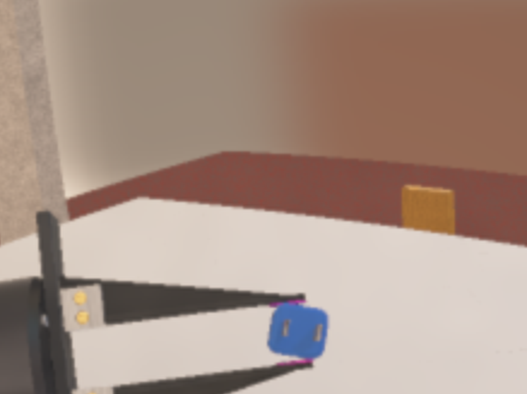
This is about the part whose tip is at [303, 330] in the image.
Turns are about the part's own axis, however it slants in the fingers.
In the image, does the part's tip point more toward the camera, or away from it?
Toward

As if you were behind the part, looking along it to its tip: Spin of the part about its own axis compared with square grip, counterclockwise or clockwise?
Counterclockwise

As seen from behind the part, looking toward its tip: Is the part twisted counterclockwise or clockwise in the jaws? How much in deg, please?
Counterclockwise, 16°

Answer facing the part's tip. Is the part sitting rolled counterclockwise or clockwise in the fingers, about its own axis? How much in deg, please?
Clockwise, 16°
